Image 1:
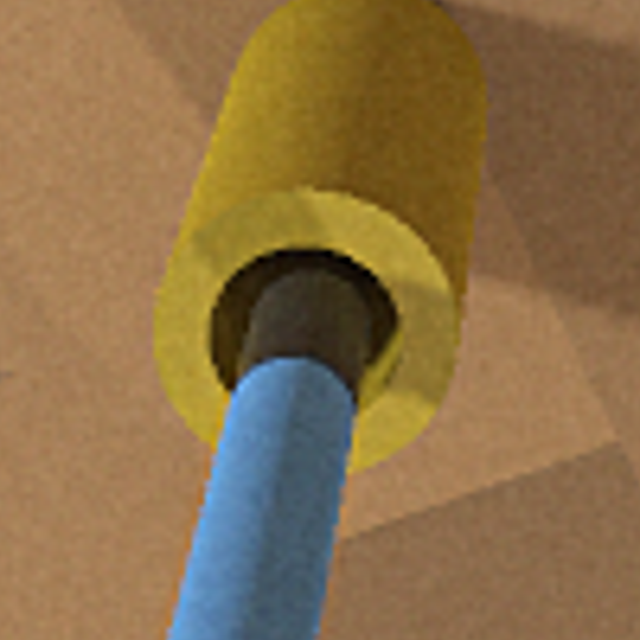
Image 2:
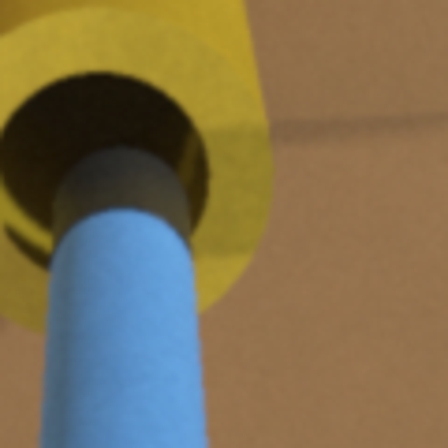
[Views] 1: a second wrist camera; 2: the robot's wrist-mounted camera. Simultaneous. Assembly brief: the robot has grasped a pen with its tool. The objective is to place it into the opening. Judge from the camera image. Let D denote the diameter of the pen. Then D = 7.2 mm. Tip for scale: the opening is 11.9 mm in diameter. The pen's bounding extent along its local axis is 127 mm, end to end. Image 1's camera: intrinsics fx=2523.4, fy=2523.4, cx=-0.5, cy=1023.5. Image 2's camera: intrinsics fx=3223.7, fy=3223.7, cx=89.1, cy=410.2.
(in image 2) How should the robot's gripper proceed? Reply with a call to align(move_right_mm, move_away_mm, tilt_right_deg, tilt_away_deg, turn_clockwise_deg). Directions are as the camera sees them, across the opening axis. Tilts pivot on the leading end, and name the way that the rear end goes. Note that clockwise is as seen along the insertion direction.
align(-1.2, -1.3, 0, 0, 0)
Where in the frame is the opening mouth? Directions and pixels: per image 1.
[304, 339]
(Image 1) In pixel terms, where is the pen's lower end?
[312, 321]
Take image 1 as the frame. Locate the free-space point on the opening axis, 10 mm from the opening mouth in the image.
[286, 413]
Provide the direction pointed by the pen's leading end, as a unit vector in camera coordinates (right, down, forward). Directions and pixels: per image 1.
[0.18, -0.64, 0.75]
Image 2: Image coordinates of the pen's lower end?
[121, 208]
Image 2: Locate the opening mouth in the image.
[99, 179]
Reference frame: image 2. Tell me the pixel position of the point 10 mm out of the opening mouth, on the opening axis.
[99, 231]
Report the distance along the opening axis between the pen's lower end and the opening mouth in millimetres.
1 mm
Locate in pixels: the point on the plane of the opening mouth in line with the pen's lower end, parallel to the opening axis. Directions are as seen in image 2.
[121, 202]
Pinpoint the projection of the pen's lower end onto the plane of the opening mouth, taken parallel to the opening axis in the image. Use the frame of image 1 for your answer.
[313, 314]
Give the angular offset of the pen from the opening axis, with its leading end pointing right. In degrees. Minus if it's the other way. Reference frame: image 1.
0
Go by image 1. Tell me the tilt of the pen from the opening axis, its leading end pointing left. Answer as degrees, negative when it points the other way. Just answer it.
0
